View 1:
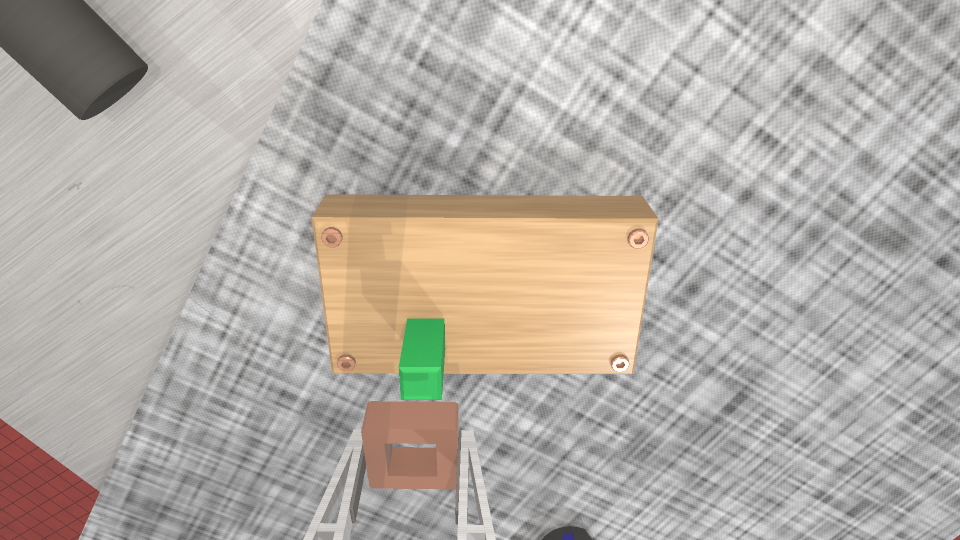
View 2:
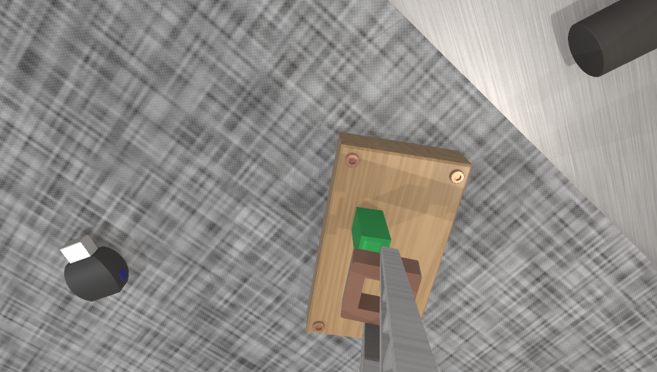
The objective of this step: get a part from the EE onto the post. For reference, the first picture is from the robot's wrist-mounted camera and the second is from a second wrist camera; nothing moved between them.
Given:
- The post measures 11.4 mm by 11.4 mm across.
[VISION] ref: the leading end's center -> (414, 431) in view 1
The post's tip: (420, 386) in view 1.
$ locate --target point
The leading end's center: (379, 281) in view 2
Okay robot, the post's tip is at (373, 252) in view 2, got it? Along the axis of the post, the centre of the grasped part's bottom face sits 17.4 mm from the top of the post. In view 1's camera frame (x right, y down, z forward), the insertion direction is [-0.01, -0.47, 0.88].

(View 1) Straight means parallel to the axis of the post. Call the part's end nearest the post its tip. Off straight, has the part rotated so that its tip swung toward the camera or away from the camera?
Toward the camera
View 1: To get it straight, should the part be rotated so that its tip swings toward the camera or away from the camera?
Away from the camera
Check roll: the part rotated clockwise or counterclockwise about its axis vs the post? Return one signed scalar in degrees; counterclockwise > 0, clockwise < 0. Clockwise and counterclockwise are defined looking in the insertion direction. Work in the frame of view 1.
0
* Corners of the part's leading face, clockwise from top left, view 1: (366, 400), (458, 401), (459, 460), (374, 459)
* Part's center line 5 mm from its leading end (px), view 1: (413, 447)
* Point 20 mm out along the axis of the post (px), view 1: (414, 439)
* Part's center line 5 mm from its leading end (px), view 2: (379, 290)
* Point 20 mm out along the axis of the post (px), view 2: (380, 286)
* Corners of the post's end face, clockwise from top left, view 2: (364, 240), (388, 243), (382, 264), (359, 261)
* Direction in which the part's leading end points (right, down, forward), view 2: [0.10, -0.37, 0.93]
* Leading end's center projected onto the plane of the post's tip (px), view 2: (373, 252)
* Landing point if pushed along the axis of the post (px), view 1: (420, 386)
